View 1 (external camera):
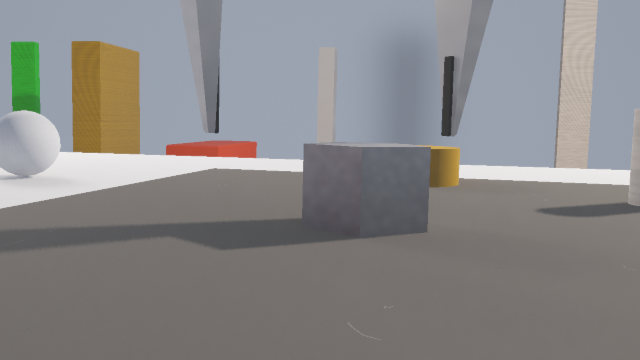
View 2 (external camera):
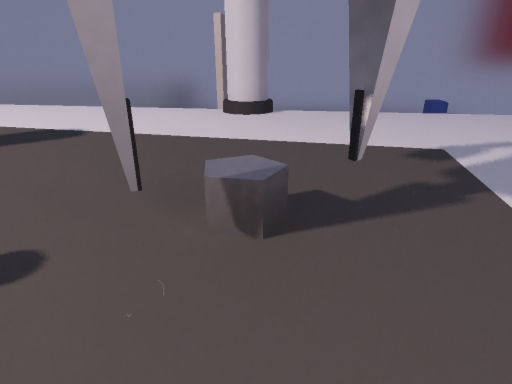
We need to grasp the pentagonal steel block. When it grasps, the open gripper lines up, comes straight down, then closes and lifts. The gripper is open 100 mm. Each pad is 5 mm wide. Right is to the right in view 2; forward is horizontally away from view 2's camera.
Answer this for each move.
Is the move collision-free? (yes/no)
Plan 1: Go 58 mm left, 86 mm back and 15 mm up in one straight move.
yes
